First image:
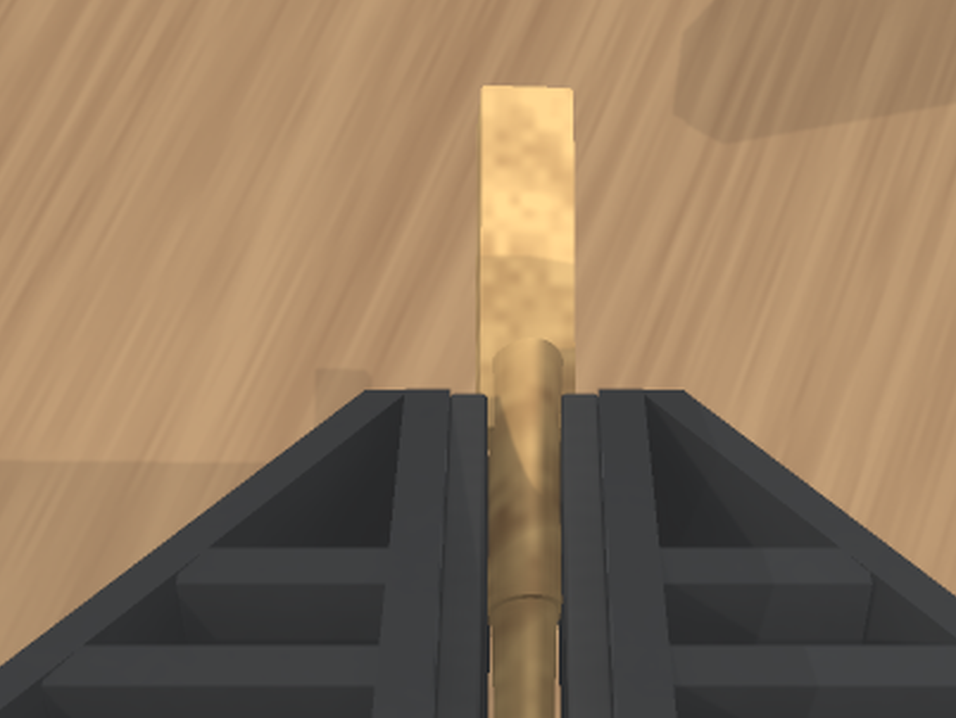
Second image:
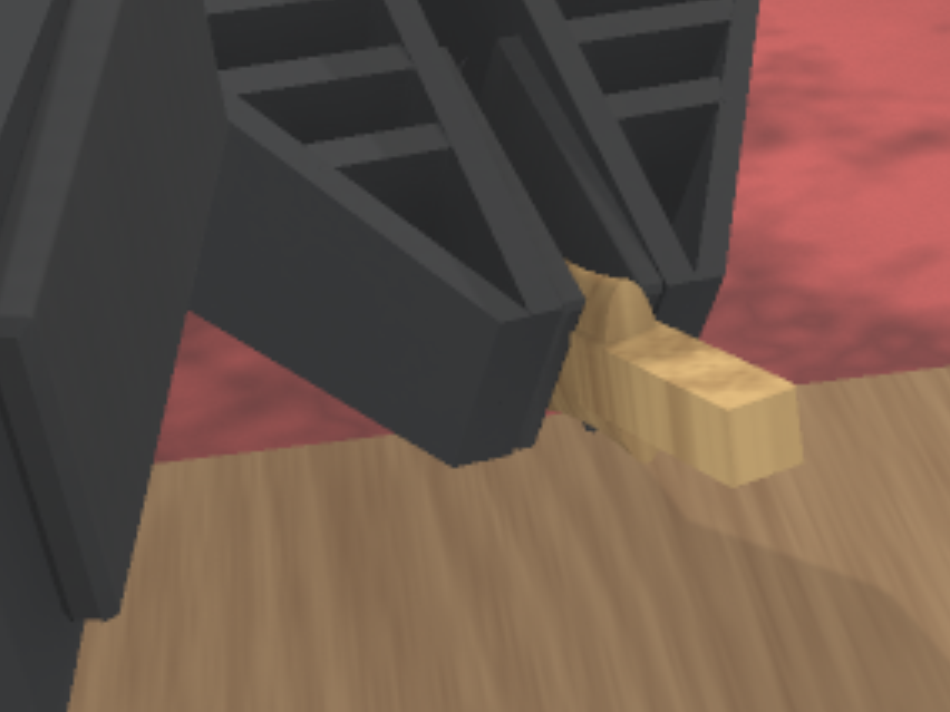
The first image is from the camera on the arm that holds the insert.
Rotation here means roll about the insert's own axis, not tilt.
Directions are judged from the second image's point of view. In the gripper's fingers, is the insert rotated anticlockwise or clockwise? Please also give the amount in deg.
anticlockwise, 4 deg
